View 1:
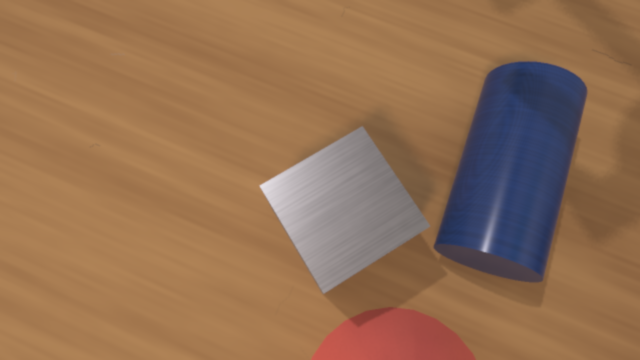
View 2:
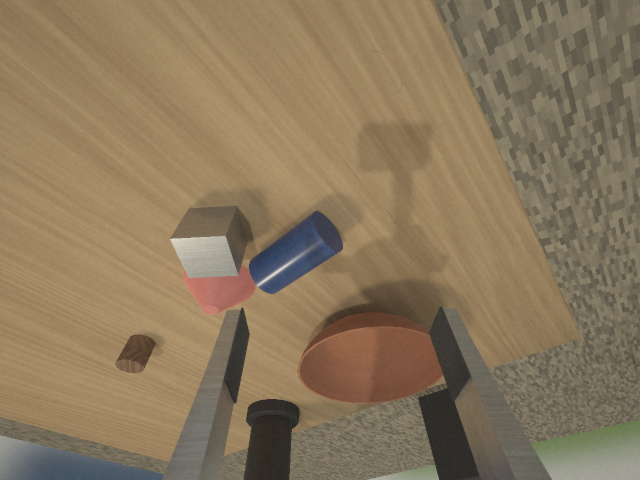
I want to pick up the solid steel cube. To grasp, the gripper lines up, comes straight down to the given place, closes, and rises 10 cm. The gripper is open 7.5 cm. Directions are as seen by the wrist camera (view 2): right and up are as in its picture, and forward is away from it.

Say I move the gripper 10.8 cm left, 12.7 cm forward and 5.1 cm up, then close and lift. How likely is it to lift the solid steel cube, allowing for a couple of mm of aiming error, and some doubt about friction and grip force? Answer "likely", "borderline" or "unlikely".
likely
